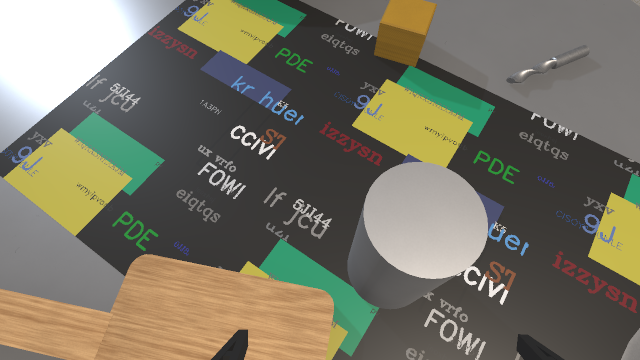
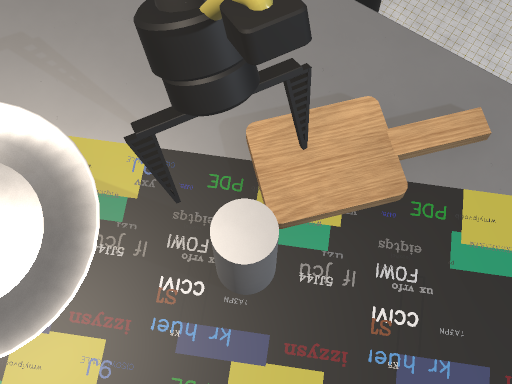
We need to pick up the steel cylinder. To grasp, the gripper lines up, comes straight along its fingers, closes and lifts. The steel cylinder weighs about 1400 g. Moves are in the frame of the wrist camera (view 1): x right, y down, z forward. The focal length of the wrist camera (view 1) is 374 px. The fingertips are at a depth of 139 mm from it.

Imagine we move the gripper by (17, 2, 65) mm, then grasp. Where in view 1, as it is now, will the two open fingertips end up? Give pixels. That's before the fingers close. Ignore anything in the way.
(302, 291) and (485, 294)

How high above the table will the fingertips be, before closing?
21 mm

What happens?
It slips out as the fingers close.

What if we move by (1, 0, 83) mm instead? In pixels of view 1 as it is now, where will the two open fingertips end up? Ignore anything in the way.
(277, 278) and (445, 281)

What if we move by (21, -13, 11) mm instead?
(306, 293) and (554, 297)

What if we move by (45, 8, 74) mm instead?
(352, 296) and (527, 299)

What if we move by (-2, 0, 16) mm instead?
(250, 321) and (491, 325)
